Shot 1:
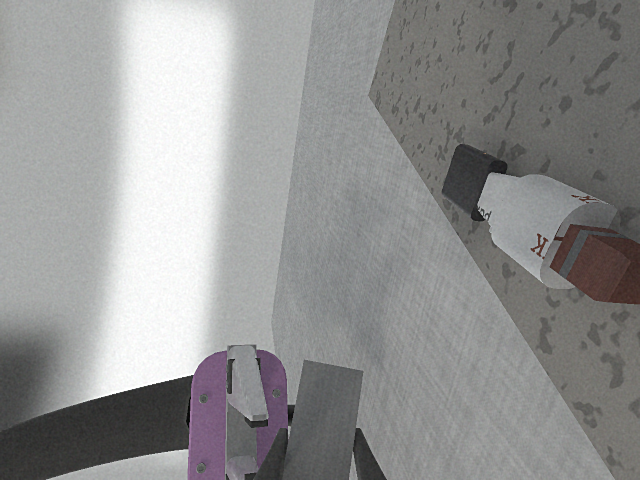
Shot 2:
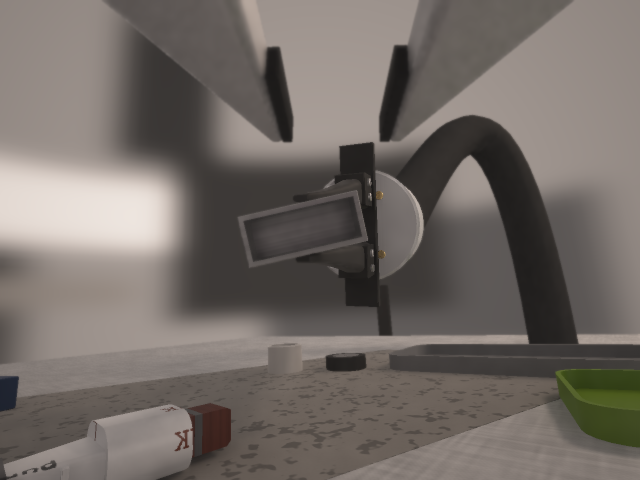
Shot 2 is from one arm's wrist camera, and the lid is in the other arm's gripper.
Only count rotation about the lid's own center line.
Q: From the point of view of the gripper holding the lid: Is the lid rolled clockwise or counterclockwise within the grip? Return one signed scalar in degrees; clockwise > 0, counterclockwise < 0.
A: 10
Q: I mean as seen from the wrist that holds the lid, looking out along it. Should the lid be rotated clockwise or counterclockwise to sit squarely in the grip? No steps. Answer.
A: Counterclockwise
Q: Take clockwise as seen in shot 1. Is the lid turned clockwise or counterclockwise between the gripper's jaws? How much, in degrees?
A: Clockwise, 10°
